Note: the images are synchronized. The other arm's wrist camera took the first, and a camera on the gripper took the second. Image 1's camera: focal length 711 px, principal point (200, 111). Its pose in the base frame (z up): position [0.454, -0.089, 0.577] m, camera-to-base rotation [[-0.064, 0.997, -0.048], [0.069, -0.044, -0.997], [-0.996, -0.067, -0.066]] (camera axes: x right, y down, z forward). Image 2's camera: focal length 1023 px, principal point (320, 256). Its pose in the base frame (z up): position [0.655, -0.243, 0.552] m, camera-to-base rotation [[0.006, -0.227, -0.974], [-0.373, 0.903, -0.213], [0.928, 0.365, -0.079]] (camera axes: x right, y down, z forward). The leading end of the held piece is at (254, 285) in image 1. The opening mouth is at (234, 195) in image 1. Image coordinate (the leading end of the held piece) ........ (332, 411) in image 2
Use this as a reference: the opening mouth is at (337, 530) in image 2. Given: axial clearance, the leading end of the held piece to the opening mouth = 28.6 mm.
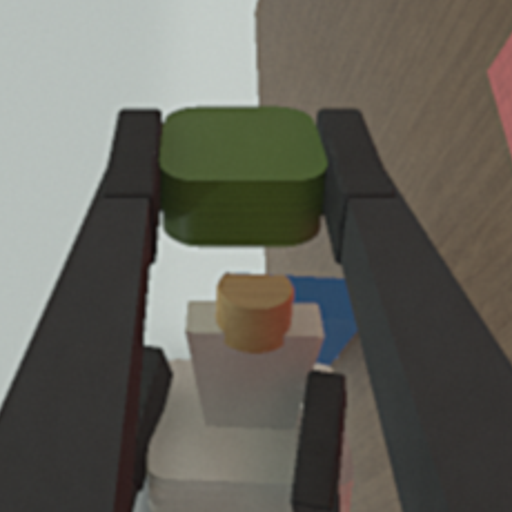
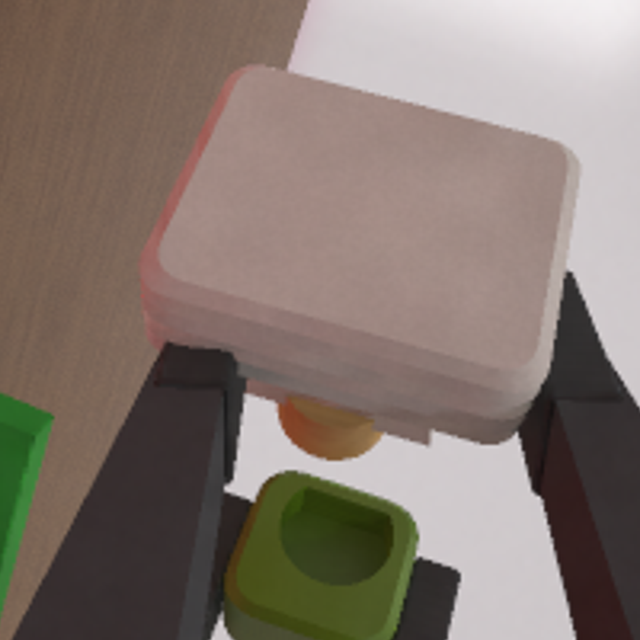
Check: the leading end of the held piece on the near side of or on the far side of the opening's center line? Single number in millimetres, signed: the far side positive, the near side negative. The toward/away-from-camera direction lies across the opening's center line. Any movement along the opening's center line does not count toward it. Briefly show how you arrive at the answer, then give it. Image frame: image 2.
Image 2: leading end at (332, 411), opening at (337, 530)
Image 1: leading end at (254, 285), opening at (234, 195)
Let g be the gap along the axis, d the offset away from image 2's camera, and s the offset to the right in image 2
s ≈ -5.2 mm
In image 2 it looks 18.1 mm out along the axis: 0.47 g + 0.88 d + 0.03 s = 18.1
In image 1 it looks 21.0 mm out along the axis: 0.84 g - 0.55 d - 0.02 s = 21.0
Solving: g = 28.5 mm, d = 5.5 mm
Answer: 5.5

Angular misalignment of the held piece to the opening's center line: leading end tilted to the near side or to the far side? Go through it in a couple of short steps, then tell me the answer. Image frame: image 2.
If it were straight, the held piece would be seen about 34° from end-on
It's seen about 29° from end-on
Its back end leans 34 - 29 = 5° to the near side, so its leading end points to the far side
Answer: far side

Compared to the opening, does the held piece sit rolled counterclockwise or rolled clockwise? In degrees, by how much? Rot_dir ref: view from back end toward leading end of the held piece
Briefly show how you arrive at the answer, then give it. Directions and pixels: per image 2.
Across its leading end, its midline runs from (282, 397) to (383, 426)
Matched to the opening, that would run from (282, 395) to (383, 428)
So it's rolled about 2° counterclockwise
Answer: counterclockwise, 2 degrees
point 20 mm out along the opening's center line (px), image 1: (232, 270)
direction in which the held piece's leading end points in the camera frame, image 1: [0.01, -0.93, -0.36]
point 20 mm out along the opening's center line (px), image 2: (350, 473)
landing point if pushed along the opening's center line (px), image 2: (315, 497)
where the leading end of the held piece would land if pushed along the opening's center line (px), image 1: (259, 183)
